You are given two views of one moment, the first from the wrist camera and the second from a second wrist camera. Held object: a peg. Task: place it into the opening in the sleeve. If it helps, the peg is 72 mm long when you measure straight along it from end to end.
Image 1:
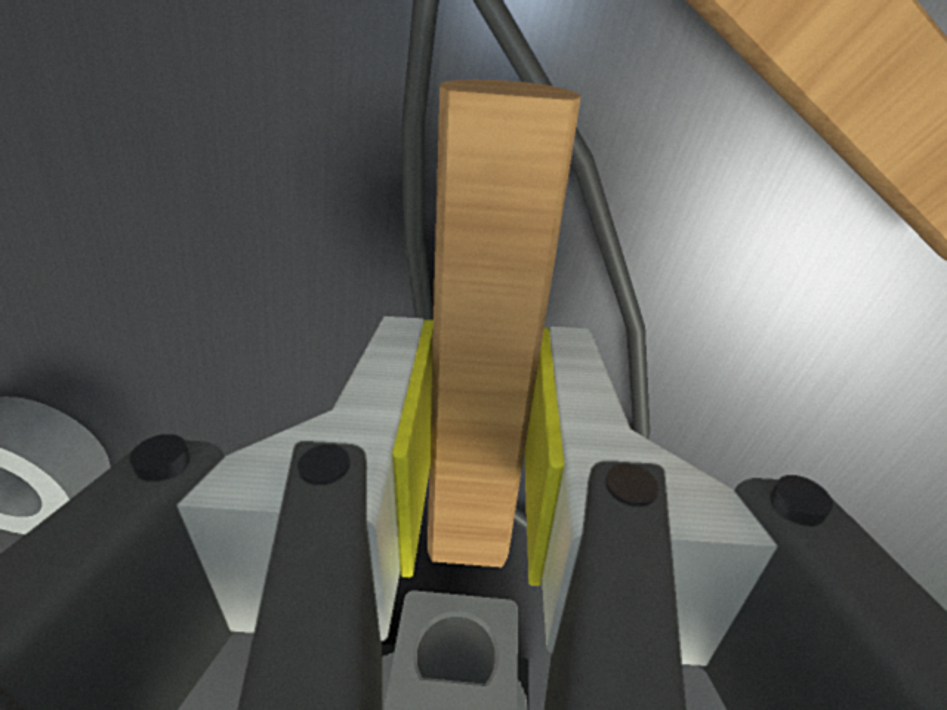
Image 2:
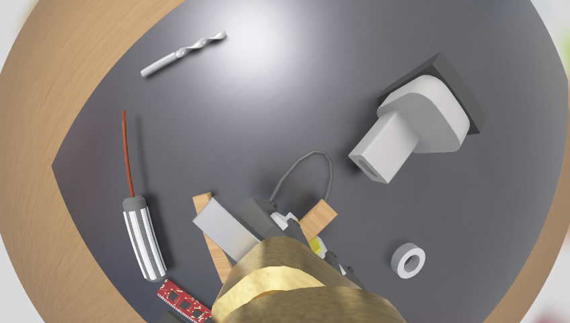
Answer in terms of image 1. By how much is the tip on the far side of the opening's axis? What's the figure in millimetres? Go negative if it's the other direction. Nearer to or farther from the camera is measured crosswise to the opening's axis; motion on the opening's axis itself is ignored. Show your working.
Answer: Image 1: tip at [468, 543], opening at [456, 652]
Image 2: tip at [329, 206], opening at [367, 168]
Let g be the gap along the axis, d the offset away from image 1's camera, and s the offset to the right in image 1
s ≈ 1.3 mm
In image 1 it looks 16.7 mm out along the axis: 0.43 g + 0.9 d - 0.01 s = 16.7
In image 2 it looks 32.8 mm out along the axis: 0.97 g + 0.23 d - 0.07 s = 32.8
Solving: g = 33.3 mm, d = 2.7 mm
So: 2.7
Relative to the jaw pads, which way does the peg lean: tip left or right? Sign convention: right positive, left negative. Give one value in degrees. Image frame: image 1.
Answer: -1
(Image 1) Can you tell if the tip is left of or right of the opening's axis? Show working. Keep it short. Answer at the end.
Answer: Tip at [468, 543], opening at [456, 652]
Gap along the axis ≈ 33.3 mm
Pushed straight in, it lands at [463, 640]
Its miss has a component of 6.3 px right
Scale that way ≈ 4.8 px/mm
Offset = 6.3 / 4.8 = 1.3 mm
So: right
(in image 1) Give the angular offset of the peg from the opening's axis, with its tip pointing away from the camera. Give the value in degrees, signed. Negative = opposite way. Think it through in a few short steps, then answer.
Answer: Tip at [468, 543]
50 mm back along its center line: [492, 284]
If it were straight, that would be at [481, 291]
The difference has a component of 7.2 px away from the camera
At about 3.92 px/mm, that's 7.2 / 3.92 = 1.8 mm
Its rear end leans asin(1.8 / 50) = 2° that way, so its tip points towards the camera
So: -2
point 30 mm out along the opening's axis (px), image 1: [459, 568]
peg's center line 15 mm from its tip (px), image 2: [312, 223]
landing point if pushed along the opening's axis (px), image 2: [364, 167]
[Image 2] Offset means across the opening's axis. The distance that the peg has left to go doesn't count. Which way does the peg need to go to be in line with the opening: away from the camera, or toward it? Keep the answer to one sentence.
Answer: It needs to go toward the camera.
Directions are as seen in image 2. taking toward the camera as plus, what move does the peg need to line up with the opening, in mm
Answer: +2.2 mm
